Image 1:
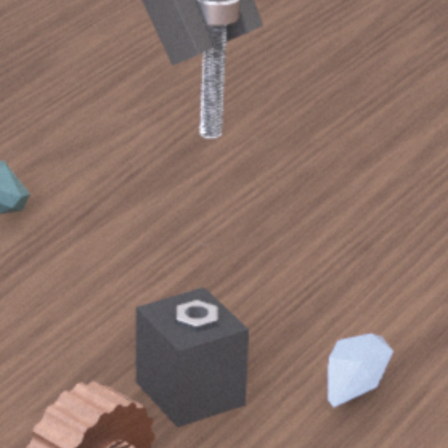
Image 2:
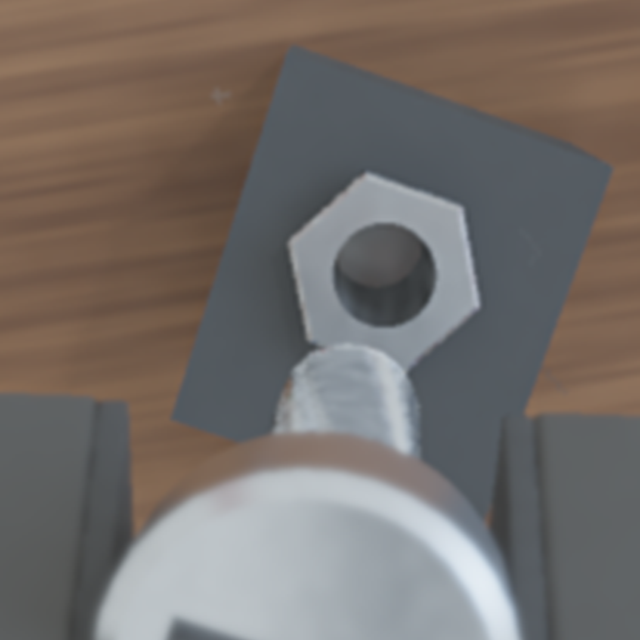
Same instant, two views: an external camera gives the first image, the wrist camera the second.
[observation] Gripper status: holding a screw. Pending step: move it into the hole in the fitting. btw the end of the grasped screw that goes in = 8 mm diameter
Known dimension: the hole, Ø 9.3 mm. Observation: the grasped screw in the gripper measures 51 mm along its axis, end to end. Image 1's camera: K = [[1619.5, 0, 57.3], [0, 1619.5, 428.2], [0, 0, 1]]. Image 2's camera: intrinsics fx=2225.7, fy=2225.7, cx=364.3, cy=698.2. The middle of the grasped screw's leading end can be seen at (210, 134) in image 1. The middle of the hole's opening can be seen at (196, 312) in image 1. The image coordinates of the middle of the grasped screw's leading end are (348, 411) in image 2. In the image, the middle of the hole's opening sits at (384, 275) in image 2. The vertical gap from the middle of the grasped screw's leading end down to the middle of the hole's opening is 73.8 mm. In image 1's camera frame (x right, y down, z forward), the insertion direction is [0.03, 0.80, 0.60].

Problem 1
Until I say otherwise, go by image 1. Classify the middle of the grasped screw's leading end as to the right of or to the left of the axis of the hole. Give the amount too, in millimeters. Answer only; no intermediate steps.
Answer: 3.3 mm right
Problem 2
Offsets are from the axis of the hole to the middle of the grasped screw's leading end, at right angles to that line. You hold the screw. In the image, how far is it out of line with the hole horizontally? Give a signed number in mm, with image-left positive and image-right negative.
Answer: -3.3 mm
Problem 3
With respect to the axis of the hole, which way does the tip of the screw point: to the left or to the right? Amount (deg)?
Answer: 1° left
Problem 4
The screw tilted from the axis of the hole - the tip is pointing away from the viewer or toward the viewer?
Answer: Toward
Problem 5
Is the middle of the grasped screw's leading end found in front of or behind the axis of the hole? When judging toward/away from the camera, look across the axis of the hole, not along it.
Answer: Behind
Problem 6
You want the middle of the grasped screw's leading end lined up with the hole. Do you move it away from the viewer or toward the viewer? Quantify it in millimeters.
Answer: 2.5 mm toward
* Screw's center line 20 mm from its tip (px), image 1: (213, 81)
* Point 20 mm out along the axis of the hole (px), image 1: (197, 267)
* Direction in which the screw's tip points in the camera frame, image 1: [0.01, 0.82, 0.57]
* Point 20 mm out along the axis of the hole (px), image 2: (391, 304)
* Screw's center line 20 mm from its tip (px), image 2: (336, 489)
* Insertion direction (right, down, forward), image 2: [-0.02, -0.30, 0.95]
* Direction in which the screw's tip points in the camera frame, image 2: [0.02, -0.31, 0.95]
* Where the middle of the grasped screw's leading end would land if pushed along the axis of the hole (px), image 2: (339, 265)
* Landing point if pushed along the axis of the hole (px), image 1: (205, 308)
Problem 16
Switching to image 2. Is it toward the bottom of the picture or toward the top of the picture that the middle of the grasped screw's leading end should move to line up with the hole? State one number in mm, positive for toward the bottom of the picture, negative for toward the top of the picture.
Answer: +0.9
